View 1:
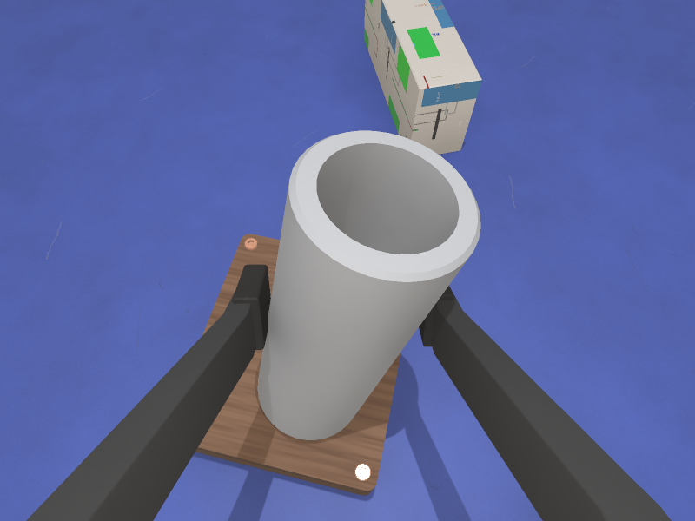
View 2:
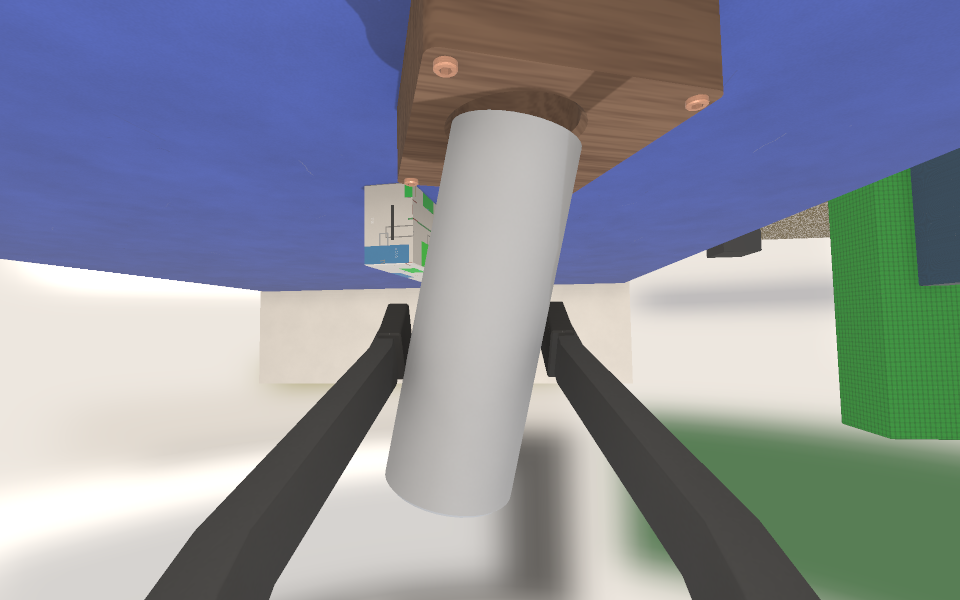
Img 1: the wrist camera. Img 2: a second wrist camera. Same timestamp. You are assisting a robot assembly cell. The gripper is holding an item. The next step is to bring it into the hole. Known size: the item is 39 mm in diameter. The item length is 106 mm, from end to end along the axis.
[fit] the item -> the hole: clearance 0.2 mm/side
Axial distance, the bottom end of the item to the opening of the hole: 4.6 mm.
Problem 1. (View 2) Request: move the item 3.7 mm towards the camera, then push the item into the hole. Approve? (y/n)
No. That move goes the wrong way. Tilt the item's tail end 12° right and 5° towards the camera, pivoting on its tip. Shift the item 3.7 mm away from the camera. Then guide it straight in.
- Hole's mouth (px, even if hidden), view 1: (310, 379)
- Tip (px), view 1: (310, 386)
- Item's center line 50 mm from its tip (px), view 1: (335, 325)
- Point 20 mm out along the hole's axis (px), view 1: (307, 364)
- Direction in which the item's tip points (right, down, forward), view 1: [-0.21, 0.56, 0.80]
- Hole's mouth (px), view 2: (515, 129)
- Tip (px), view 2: (515, 139)
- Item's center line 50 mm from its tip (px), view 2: (483, 303)
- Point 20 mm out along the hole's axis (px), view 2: (516, 193)
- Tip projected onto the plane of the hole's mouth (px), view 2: (515, 123)
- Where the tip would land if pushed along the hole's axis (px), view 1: (311, 389)
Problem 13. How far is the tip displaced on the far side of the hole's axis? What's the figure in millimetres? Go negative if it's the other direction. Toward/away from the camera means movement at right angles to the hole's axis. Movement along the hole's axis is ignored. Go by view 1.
-3.7
